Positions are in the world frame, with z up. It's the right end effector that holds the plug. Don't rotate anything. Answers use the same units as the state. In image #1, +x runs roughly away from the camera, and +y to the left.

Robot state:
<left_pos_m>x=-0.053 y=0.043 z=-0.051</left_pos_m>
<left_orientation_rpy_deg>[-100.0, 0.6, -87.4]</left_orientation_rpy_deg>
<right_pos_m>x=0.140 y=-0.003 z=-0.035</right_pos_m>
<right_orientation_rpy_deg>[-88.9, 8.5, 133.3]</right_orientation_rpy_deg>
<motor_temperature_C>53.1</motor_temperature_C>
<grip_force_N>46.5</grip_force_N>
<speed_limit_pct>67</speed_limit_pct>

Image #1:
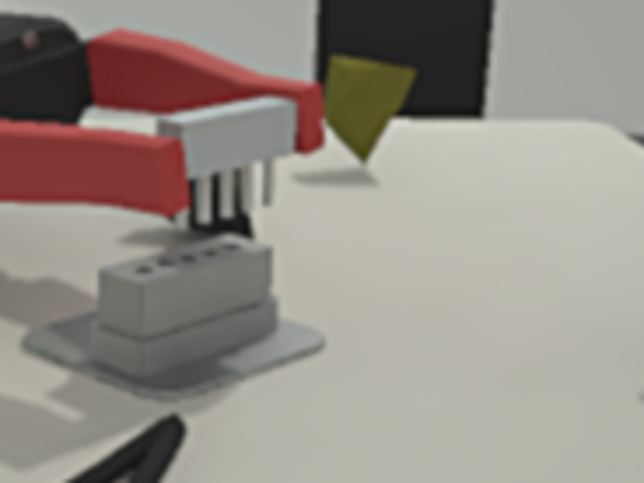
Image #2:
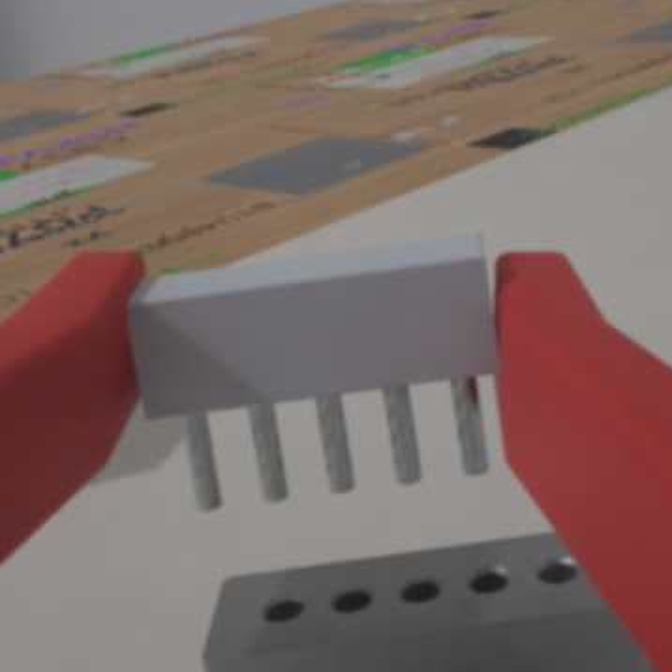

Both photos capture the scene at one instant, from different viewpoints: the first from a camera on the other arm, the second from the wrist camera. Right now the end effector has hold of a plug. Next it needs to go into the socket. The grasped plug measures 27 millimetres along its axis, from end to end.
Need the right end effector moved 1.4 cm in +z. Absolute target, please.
x=0.140 y=-0.003 z=-0.021
